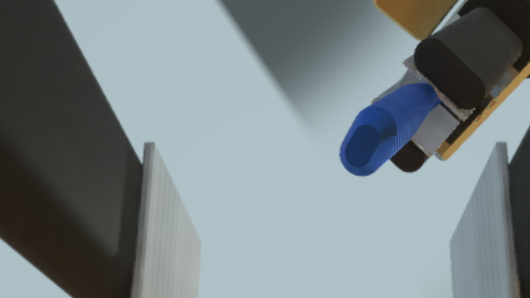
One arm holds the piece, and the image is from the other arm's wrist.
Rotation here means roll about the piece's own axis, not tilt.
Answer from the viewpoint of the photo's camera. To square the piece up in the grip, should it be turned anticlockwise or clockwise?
Clockwise
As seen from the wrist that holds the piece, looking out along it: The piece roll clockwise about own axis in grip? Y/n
Yes
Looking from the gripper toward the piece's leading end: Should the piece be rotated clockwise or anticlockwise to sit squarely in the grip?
Anticlockwise
